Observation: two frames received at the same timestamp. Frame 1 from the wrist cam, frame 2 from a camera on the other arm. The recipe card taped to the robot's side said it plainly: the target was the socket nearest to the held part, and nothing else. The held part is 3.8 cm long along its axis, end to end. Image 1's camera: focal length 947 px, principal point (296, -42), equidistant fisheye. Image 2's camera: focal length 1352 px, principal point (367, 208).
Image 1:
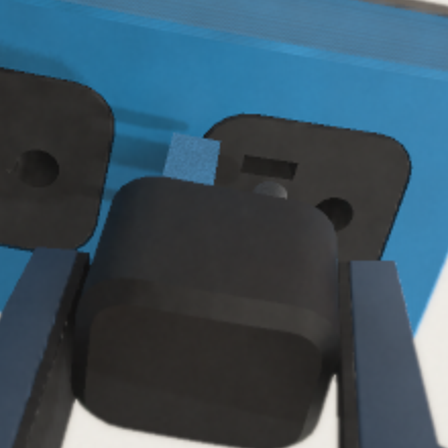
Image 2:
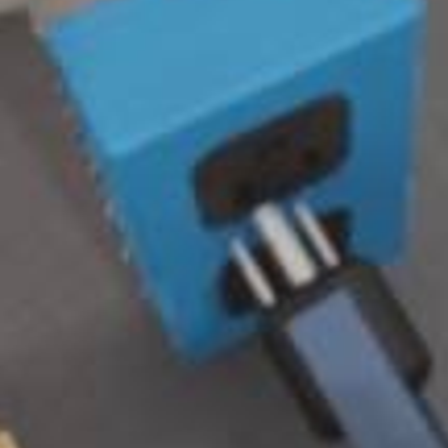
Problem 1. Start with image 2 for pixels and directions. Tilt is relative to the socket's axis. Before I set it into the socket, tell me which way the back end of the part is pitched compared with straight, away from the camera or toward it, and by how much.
Away from the camera by 9°

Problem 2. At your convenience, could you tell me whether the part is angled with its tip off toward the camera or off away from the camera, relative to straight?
Toward

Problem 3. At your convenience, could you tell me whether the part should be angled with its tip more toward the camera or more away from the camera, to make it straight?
Away

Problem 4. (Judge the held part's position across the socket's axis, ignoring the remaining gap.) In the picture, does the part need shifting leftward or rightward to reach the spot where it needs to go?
It needs shifting rightward.

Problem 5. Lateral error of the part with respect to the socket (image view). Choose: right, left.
Left

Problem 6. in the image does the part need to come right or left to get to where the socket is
right

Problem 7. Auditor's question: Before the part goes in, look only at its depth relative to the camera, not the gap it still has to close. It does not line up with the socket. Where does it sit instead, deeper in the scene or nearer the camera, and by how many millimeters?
Deeper in the scene, 10 mm

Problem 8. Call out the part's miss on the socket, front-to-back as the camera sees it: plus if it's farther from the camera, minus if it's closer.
+10 mm

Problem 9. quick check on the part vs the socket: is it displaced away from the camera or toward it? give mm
away from the camera, 10 mm
